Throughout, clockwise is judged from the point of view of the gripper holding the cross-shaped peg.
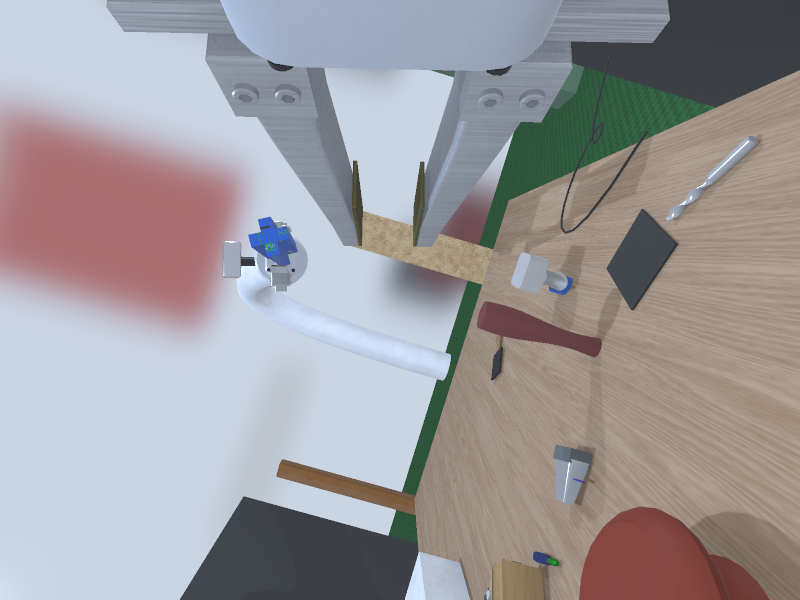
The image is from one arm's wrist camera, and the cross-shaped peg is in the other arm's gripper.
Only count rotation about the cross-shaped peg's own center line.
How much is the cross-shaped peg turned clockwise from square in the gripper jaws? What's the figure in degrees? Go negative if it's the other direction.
14

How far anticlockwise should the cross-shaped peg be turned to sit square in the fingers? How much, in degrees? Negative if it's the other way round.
14
